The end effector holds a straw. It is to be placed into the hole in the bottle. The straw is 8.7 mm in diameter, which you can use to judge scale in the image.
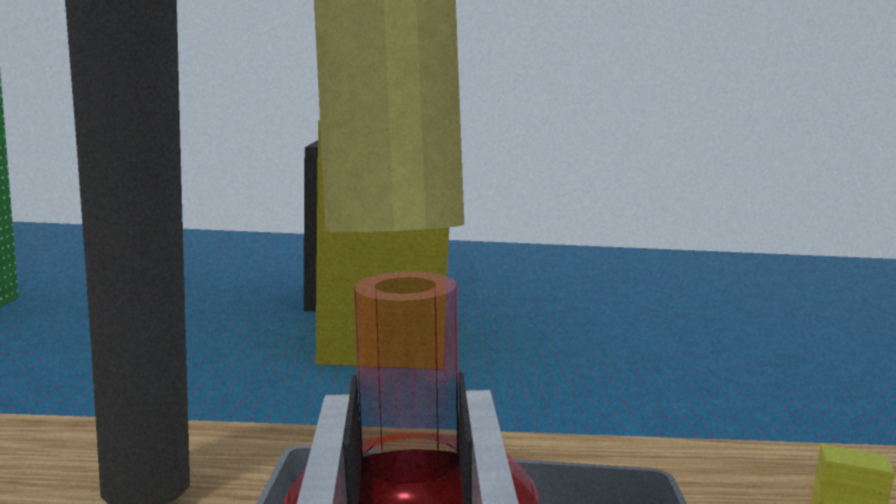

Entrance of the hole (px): (405, 285)
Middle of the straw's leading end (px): (395, 227)
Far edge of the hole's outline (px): (405, 277)
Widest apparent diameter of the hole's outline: 60 px
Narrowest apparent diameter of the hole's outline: 16 px
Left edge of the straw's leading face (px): (326, 230)
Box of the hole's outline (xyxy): [375, 277, 435, 293]
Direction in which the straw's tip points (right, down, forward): [0.04, 1.00, 0.07]
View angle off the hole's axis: 74°
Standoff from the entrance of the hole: 0.0241 m
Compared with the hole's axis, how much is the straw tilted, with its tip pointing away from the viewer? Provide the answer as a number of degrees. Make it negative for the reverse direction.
-9
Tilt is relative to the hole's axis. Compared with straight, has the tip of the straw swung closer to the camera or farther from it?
closer
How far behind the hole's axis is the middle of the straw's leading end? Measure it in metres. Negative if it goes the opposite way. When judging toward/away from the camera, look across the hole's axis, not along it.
-0.0717
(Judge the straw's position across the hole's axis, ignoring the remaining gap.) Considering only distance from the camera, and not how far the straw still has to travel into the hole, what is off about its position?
It is too close to the camera
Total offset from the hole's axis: 0.0717 m
